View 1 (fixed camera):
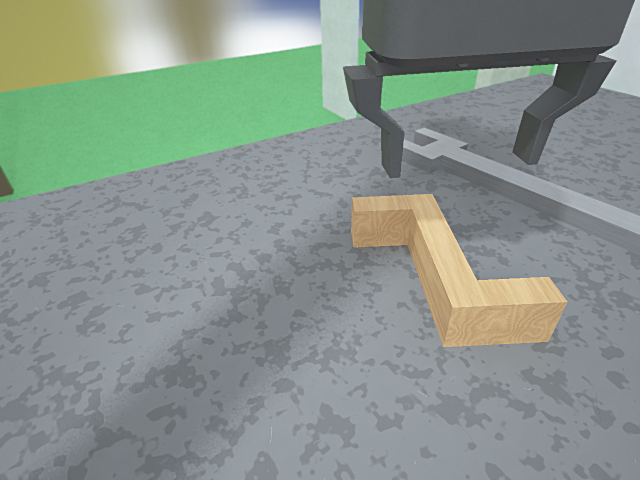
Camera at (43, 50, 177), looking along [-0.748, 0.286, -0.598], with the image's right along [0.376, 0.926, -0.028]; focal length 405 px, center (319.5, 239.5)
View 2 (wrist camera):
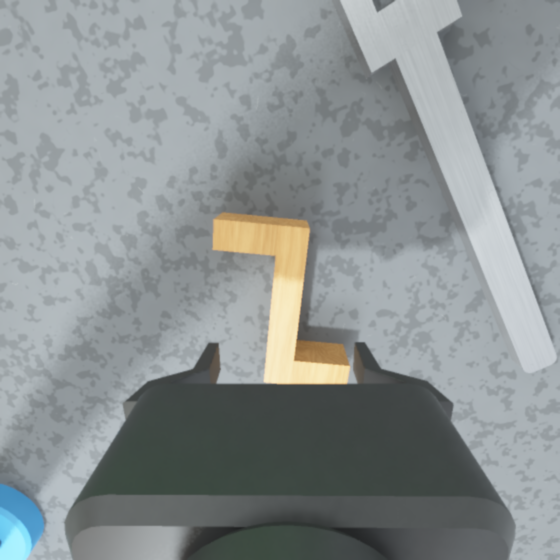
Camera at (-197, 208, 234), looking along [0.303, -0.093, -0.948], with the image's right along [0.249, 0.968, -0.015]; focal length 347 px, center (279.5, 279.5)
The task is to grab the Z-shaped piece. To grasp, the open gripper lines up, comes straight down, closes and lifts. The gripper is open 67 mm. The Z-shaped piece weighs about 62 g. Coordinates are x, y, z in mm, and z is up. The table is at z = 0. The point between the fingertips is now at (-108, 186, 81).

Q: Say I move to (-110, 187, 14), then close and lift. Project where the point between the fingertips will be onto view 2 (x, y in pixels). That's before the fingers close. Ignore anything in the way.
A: (286, 302)

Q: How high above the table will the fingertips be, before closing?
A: 14 mm

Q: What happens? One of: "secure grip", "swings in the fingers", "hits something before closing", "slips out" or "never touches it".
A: secure grip

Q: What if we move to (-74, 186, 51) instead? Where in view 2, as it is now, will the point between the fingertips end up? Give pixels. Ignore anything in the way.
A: (299, 377)

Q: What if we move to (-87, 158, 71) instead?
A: (246, 388)

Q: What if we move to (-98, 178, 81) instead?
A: (275, 375)

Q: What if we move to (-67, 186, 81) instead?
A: (304, 421)

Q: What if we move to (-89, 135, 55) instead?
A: (211, 377)

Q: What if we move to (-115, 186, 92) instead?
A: (282, 354)

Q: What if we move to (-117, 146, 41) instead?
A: (218, 323)

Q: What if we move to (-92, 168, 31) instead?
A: (264, 342)
